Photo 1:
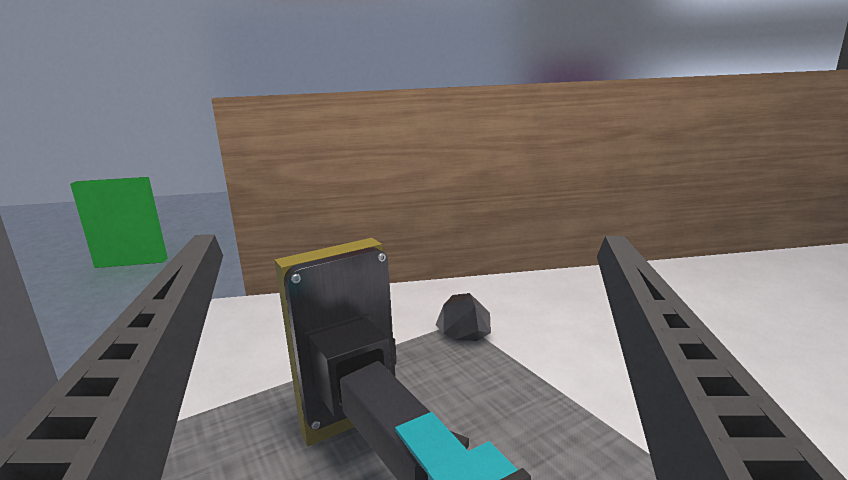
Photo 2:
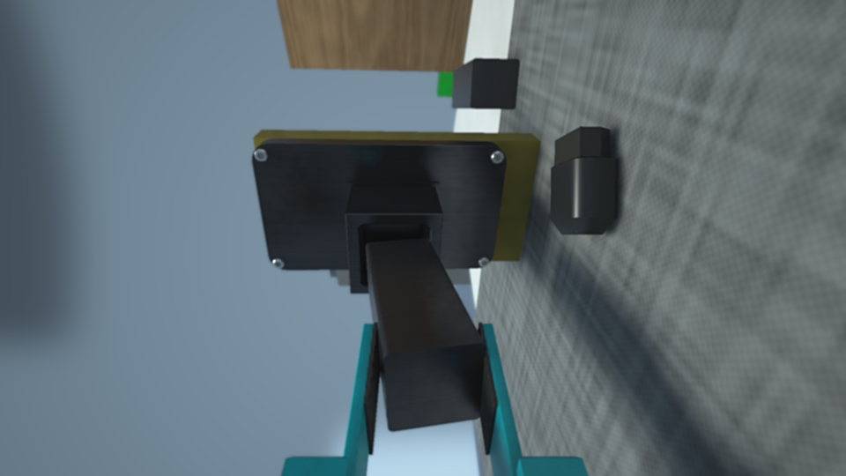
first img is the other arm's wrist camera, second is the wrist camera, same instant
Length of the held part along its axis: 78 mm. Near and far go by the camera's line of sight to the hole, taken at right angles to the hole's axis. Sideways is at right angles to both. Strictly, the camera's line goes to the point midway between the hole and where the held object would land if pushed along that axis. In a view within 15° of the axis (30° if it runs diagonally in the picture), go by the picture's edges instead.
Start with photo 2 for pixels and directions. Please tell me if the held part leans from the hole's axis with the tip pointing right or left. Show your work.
Tip at (399, 269)
50 mm back along its center line: (418, 333)
If it were straight, that would be at (402, 345)
The difference has a component of 16.2 px right
At about 2.85 px/mm, that's 16.2 / 2.85 = 5.7 mm
Its rear end leans asin(5.7 / 50) = 7° that way, so its tip points left
Answer: left

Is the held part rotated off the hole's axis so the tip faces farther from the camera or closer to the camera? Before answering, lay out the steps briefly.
Tip at (399, 269)
50 mm back along its center line: (418, 333)
If it were straight, that would be at (402, 345)
The difference has a component of 10.1 px closer to the camera
At about 2.17 px/mm, that's 10.1 / 2.17 = 4.7 mm
Its rear end leans asin(4.7 / 50) = 5° that way, so its tip points farther from the camera
Answer: farther

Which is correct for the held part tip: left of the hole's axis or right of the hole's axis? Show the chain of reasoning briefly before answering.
Tip at (399, 269), hole at (394, 256)
Gap along the axis ≈ 6.5 mm
Pushed straight in, it lands at (398, 262)
Its miss has a component of 4.1 px right
Scale that way ≈ 2.13 px/mm
Offset = 4.1 / 2.13 = 1.9 mm
Answer: right

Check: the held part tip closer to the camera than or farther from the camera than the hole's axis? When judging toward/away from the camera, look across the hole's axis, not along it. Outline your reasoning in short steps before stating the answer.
Photo 2: tip at (399, 269), hole at (394, 256)
Photo 1: tip at (361, 386), hole at (361, 377)
Let g be the gap along the axis, d the offset away from photo 2's camera, and s the offset to the right in photo 2
s ≈ 1.9 mm
In photo 2 it looks 6.1 mm out along the axis: 0.51 g + 0.86 d - 0.01 s = 6.1
In photo 1 it looks 4.4 mm out along the axis: 0.65 g - 0.33 d + 0.69 s = 4.4
Solving: g = 6.4 mm, d = 3.3 mm
Answer: farther

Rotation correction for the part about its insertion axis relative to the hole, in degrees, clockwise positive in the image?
+2

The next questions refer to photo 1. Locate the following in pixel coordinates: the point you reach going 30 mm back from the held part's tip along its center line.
(387, 415)

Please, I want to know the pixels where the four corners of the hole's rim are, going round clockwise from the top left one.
(335, 364), (382, 347), (385, 389), (340, 406)

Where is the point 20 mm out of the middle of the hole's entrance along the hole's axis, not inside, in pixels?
(375, 393)

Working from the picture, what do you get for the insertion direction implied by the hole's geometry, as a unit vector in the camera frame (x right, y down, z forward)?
[-0.51, -0.28, 0.81]

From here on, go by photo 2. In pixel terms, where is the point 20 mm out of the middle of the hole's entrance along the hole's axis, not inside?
(395, 280)

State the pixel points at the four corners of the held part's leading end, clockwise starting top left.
(365, 242), (430, 237), (429, 293), (369, 299)

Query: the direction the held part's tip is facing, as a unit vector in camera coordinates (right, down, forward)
[-0.17, -0.40, 0.90]

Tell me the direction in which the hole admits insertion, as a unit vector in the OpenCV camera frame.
[-0.06, -0.50, 0.87]

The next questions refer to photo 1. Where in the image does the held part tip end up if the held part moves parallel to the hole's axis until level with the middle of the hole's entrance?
(357, 381)

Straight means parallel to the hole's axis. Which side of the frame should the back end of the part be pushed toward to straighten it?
Left

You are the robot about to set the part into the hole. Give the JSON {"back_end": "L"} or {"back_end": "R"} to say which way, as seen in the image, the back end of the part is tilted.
{"back_end": "R"}

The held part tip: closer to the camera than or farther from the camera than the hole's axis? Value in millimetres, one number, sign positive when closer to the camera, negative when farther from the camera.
-0.3
